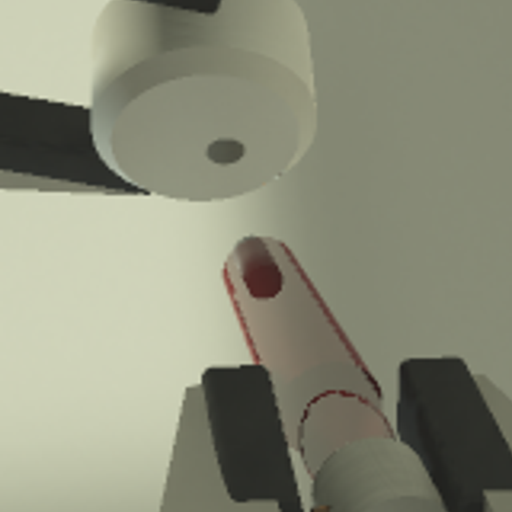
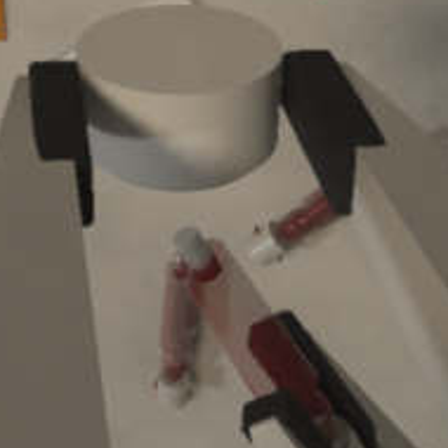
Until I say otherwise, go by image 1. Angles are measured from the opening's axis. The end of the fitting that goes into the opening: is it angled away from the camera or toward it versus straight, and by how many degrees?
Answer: Away from the camera, 26°
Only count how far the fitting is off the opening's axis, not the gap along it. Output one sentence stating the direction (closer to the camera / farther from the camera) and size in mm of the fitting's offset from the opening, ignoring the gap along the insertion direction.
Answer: The fitting is 2.8 mm closer to the camera.
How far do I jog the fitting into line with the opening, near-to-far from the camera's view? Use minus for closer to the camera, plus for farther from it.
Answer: +2.8 mm
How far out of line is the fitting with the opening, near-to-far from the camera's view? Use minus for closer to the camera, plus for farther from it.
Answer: -2.8 mm
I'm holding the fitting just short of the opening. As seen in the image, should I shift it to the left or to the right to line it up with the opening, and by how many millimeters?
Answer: To the left, 2.0 mm
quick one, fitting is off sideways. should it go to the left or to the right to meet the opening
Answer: to the left
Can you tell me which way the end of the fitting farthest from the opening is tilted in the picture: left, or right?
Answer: Right
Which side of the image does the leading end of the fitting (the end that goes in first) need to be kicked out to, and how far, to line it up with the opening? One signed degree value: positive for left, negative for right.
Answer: -10°
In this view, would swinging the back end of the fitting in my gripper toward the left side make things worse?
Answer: No
